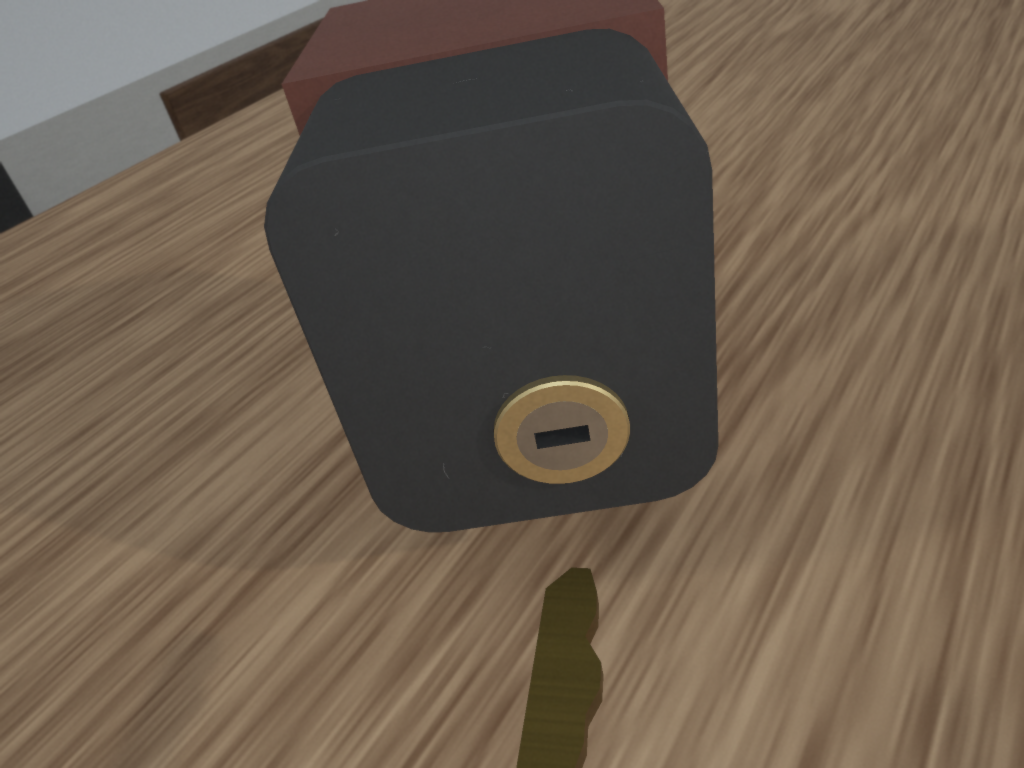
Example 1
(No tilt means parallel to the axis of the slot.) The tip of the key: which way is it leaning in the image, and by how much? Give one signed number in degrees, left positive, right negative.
-12.3°
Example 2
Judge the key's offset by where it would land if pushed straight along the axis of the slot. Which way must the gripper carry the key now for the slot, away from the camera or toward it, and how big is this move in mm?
Away from the camera, 2 mm.
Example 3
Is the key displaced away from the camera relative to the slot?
No
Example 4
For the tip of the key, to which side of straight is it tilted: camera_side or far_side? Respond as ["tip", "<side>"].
["tip", "camera_side"]
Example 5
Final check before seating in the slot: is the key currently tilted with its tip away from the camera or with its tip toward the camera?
It is tilted with its tip 3.0° toward the camera.
